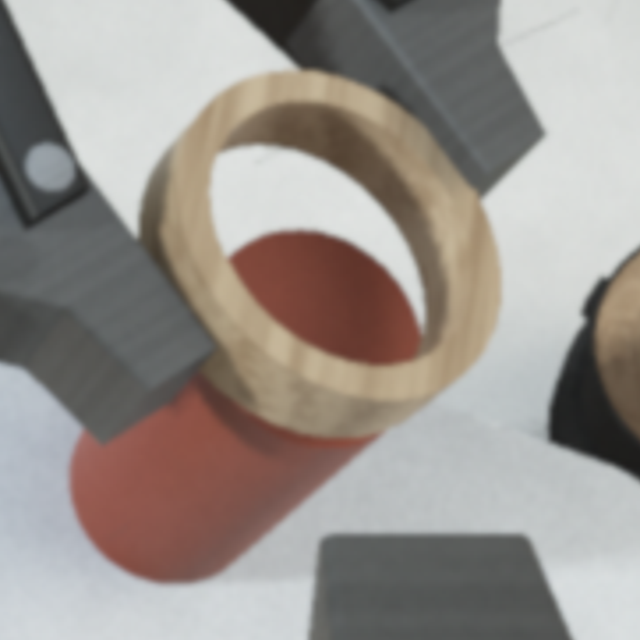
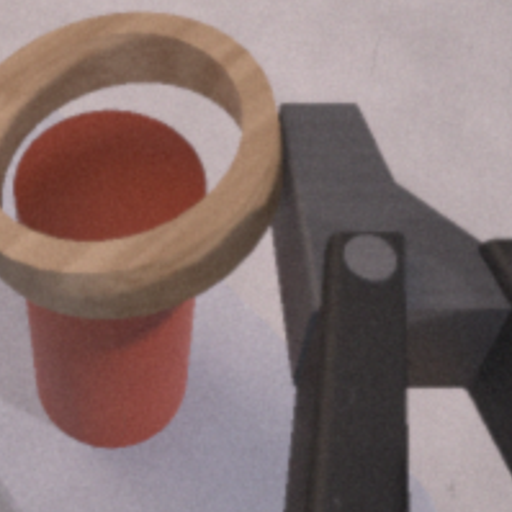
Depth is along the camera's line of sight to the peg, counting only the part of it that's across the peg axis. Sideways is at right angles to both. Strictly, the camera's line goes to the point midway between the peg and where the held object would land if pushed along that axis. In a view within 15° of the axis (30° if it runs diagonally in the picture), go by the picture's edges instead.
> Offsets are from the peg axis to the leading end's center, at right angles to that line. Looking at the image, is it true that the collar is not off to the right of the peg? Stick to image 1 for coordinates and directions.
Yes
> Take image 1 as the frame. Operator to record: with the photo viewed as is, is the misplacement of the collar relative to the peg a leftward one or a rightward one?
Leftward
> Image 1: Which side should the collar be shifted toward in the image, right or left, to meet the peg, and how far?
Right, 5.3 mm
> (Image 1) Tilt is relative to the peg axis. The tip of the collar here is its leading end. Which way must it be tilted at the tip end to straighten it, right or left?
right
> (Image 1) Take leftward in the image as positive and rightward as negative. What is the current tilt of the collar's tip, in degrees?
2°
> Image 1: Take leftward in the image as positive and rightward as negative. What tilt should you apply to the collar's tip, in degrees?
-2°
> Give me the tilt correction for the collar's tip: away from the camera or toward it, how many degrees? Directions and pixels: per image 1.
Away from the camera, 11°
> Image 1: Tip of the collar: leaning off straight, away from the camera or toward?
Toward
